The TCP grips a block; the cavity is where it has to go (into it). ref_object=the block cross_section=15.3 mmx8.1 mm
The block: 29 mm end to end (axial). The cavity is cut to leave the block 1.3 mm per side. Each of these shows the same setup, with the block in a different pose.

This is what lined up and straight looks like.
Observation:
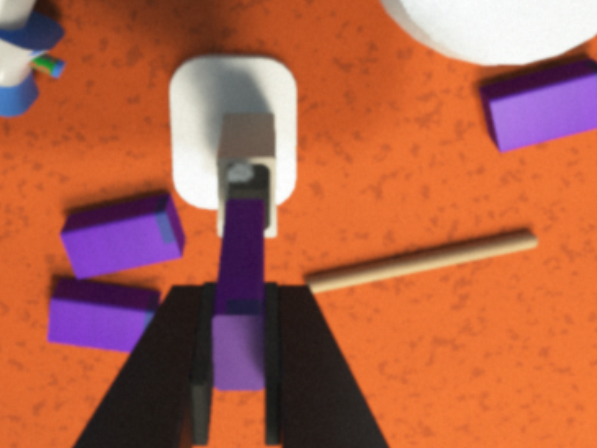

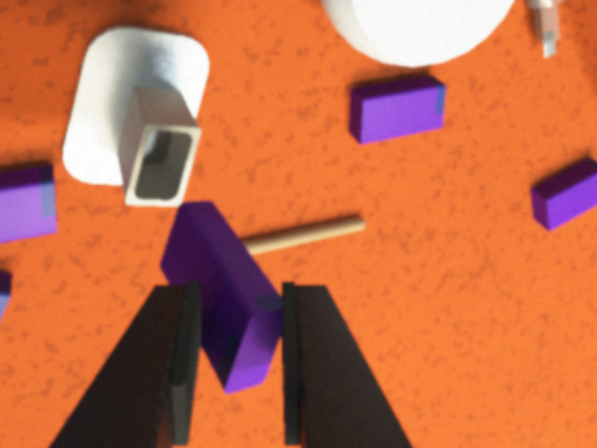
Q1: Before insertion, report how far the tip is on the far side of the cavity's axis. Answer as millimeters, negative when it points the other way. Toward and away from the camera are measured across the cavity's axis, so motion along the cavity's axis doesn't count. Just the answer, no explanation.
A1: 3
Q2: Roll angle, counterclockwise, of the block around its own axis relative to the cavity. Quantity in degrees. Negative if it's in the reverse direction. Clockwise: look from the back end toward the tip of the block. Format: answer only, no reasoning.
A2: -2
